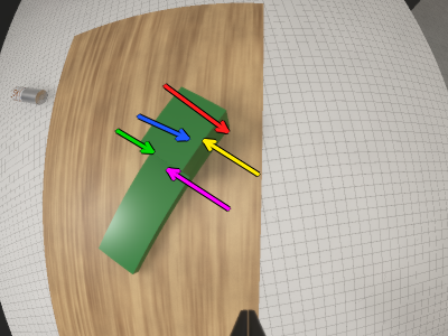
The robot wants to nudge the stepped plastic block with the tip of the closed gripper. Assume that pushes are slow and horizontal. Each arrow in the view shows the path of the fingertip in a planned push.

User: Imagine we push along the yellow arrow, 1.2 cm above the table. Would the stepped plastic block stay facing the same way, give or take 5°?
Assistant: No.
